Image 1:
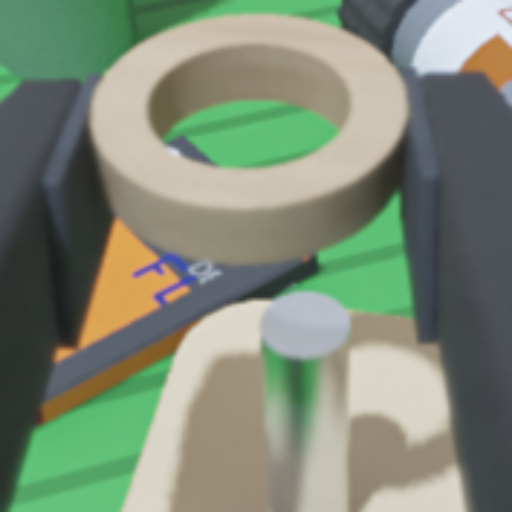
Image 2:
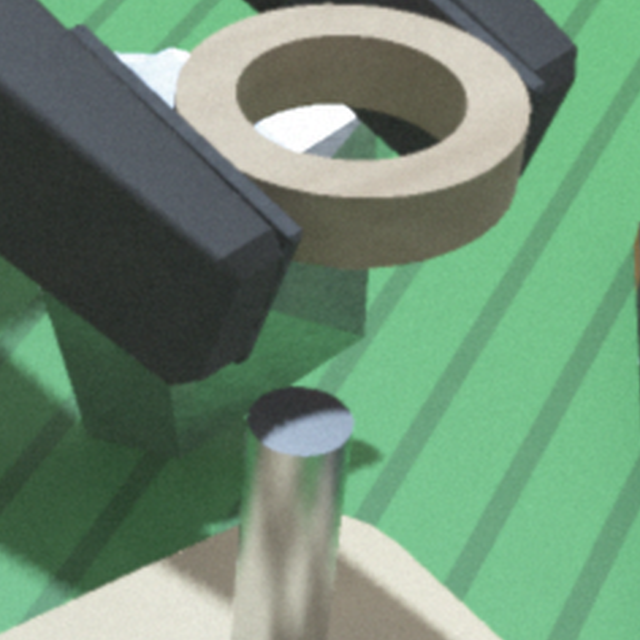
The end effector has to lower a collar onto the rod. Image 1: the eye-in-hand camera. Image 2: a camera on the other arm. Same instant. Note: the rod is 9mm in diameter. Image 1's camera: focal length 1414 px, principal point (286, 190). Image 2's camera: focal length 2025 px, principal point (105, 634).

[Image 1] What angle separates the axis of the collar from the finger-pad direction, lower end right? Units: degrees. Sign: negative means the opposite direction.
0

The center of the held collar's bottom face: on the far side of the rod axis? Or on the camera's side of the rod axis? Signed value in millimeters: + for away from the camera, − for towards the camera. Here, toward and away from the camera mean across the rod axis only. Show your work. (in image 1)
Image 1: lower end at (252, 161), rod at (304, 324)
Image 2: lower end at (343, 167), rod at (300, 420)
Let g be the gap along the axis, d the offset away from image 1's camera, and s the offset to the right in image 1
s ≈ -4.3 mm
In image 1 it looks 14.4 mm out along the axis: 0.69 g + 0.72 d + 0.02 s = 14.4
In image 2 it looks 19.8 mm out along the axis: 0.76 g - 0.38 d - 0.52 s = 19.8
Solving: g = 22.4 mm, d = -1.4 mm
Answer: -1.4

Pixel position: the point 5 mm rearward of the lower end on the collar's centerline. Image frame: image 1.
(249, 116)

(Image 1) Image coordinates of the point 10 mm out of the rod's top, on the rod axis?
(302, 250)

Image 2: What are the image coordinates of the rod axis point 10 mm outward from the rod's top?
(309, 326)

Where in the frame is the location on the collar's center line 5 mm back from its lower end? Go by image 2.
(349, 111)

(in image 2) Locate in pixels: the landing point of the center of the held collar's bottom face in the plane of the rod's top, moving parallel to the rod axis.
(319, 389)

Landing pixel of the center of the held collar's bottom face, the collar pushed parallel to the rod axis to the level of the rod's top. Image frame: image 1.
(261, 336)
